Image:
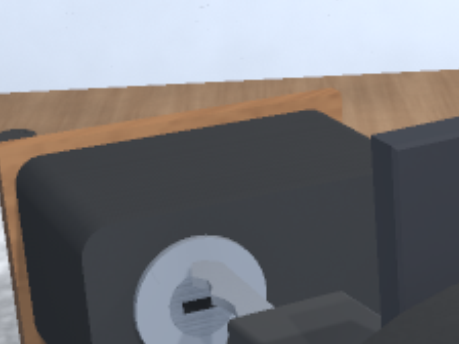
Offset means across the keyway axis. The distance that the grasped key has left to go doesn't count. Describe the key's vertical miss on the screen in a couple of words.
Too far up
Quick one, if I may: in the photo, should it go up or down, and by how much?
Down, 8.8 mm
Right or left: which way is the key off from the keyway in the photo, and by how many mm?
Left, 1.4 mm
